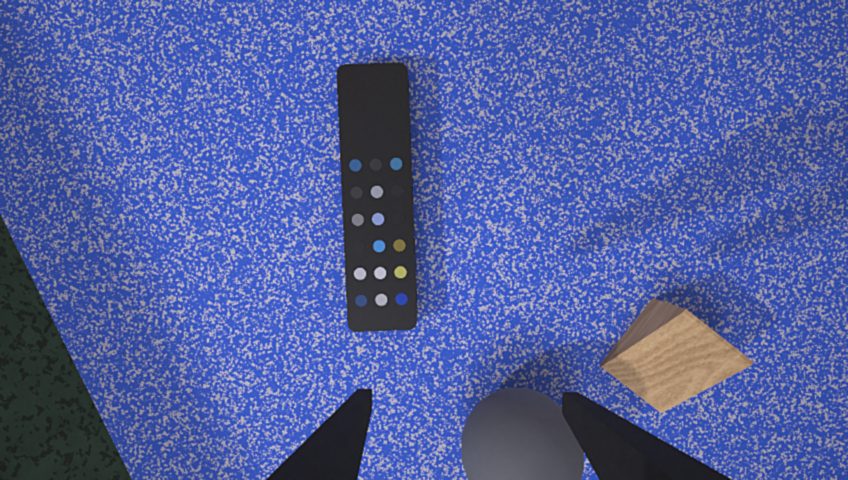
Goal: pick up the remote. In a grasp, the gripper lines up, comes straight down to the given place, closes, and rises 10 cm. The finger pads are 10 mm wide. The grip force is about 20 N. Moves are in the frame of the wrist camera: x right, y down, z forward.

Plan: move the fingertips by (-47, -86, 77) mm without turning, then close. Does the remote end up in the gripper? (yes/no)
no

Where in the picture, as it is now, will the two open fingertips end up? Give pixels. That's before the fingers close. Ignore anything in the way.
(307, 202) and (437, 204)

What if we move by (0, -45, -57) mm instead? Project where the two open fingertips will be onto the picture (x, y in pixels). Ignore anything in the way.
(346, 309) and (631, 314)

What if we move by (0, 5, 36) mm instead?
(381, 380) and (537, 382)
